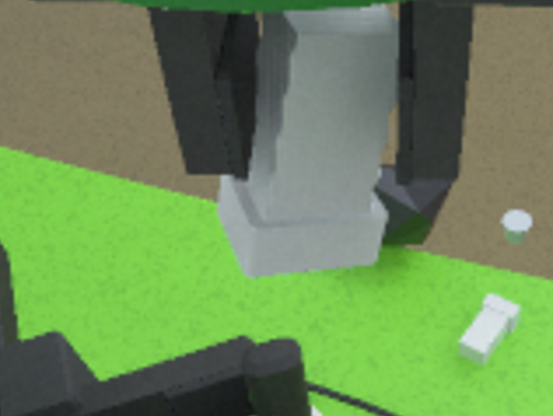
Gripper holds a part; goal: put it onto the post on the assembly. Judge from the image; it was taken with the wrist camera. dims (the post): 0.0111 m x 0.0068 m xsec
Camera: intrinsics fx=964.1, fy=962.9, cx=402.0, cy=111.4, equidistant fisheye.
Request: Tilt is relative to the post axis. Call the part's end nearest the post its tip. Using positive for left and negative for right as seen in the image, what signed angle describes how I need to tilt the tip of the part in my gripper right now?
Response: -15°
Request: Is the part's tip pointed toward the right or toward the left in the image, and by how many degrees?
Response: Toward the left, 15°
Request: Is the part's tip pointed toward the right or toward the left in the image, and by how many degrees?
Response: Toward the left, 15°
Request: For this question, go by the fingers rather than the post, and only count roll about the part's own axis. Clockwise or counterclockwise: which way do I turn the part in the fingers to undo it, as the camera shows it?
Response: clockwise
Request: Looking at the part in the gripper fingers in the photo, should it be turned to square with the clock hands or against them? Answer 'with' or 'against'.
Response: with
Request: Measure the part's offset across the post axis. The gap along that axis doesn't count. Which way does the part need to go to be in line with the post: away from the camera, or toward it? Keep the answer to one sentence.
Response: It needs to go toward the camera.
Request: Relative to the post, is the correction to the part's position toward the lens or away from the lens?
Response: Toward the lens
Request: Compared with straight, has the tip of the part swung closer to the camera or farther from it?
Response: closer
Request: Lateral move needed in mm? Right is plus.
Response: -7.1 mm
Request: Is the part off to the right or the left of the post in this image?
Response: The right
